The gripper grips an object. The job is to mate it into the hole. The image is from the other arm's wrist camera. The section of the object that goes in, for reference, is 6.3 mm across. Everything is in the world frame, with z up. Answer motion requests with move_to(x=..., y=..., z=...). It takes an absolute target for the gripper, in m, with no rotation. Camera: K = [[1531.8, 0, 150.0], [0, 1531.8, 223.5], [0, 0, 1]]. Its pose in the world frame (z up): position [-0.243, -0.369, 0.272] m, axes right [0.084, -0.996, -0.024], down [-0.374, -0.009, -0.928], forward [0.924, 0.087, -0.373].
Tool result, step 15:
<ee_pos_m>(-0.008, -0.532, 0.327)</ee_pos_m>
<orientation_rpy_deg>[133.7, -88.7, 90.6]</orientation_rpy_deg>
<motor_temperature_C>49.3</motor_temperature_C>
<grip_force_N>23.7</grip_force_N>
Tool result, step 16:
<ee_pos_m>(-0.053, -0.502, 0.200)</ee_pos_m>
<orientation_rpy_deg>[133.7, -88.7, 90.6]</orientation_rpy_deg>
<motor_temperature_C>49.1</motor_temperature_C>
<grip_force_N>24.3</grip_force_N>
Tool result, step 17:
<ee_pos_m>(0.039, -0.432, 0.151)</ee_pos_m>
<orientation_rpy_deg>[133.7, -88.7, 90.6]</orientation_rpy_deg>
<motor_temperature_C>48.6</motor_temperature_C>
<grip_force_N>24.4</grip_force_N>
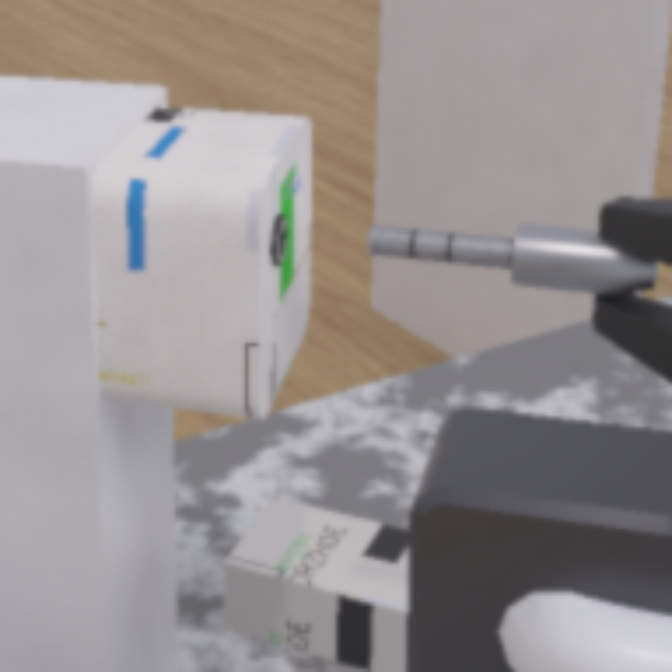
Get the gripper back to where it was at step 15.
move_to(x=-0.008, y=-0.532, z=0.327)
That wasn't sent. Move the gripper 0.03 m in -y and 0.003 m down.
move_to(x=0.039, y=-0.462, z=0.148)
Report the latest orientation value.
[133.7, -88.7, 90.6]
